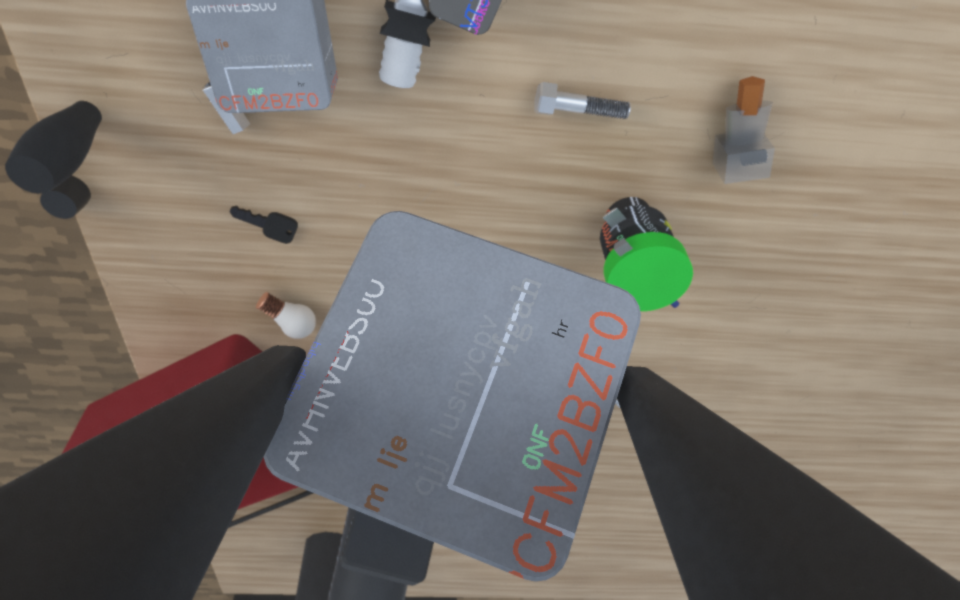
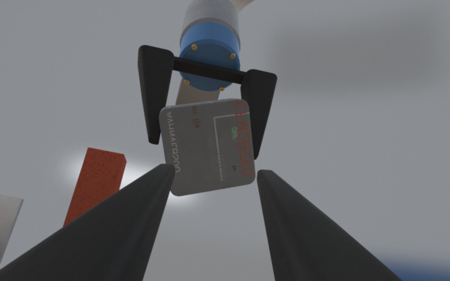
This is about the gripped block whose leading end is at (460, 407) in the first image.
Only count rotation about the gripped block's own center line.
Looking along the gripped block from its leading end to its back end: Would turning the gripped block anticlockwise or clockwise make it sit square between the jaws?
clockwise
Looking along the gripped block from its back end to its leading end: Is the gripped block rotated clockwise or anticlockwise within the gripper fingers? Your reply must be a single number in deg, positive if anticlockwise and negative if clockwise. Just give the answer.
-18
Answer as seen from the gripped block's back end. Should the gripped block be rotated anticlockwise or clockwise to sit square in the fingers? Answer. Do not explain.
anticlockwise
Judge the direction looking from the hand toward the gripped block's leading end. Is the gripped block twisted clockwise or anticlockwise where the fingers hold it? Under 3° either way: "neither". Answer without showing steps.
clockwise
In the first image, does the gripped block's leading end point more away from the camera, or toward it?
away
